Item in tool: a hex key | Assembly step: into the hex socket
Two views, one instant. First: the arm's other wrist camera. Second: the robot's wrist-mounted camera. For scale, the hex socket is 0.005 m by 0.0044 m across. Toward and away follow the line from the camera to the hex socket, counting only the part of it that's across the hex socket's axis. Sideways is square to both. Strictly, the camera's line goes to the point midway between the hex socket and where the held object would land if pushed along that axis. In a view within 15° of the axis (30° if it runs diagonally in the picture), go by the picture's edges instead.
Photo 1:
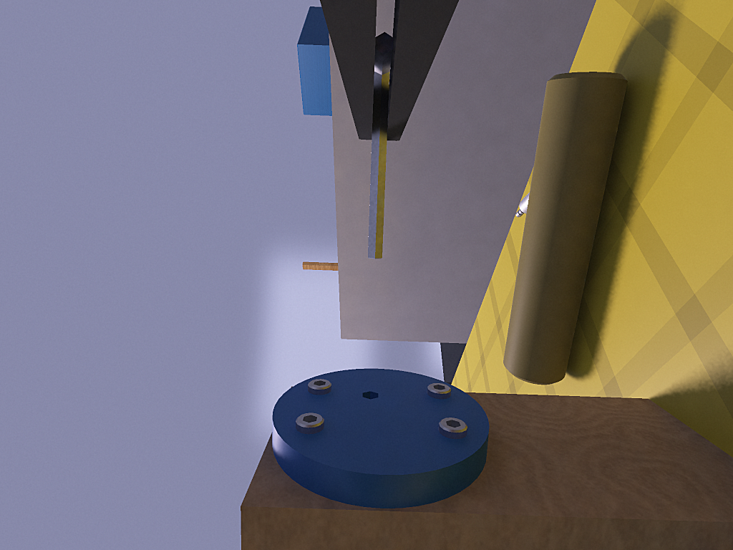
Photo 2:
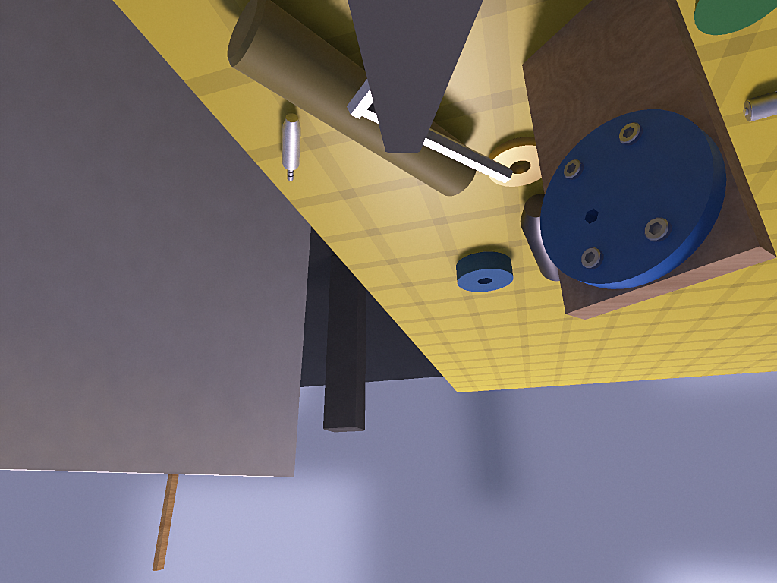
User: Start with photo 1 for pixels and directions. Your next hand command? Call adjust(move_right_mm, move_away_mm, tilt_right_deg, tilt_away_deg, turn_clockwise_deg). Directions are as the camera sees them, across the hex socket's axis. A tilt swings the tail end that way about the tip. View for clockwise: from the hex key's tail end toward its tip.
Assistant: adjust(0.3, -0.1, 0, 0, 0)
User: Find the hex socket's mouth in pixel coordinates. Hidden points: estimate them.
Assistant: (370, 395)
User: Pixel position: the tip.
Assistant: (374, 258)
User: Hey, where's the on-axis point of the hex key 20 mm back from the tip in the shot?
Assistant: (377, 179)
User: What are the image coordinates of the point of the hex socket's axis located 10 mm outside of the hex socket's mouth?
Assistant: (371, 360)
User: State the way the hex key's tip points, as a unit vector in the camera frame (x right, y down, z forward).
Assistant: [-0.03, 0.99, 0.16]
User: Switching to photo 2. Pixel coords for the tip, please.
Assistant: (507, 175)
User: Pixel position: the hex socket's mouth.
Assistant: (591, 216)
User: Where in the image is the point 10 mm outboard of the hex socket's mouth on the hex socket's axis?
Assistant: (571, 206)
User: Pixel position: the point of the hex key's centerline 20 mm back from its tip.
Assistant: (451, 148)
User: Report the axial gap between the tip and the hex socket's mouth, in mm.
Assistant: 38
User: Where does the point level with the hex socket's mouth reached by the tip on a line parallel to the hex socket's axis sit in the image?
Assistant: (591, 216)
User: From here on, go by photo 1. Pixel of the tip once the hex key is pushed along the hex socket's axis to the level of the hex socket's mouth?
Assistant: (369, 394)
